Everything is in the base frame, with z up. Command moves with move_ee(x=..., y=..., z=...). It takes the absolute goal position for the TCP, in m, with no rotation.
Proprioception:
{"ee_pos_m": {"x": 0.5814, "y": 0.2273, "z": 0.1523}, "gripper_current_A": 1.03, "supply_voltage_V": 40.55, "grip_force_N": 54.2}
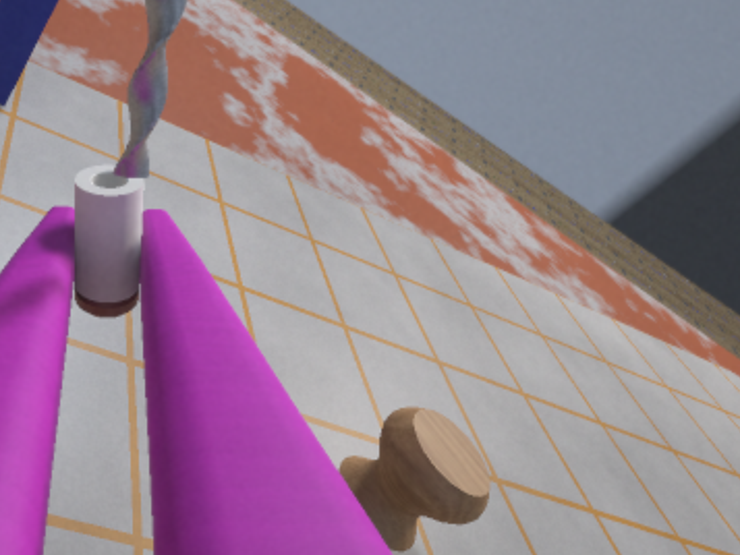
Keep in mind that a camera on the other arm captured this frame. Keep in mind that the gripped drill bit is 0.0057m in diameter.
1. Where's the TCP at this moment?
{"x": 0.5814, "y": 0.2273, "z": 0.1523}
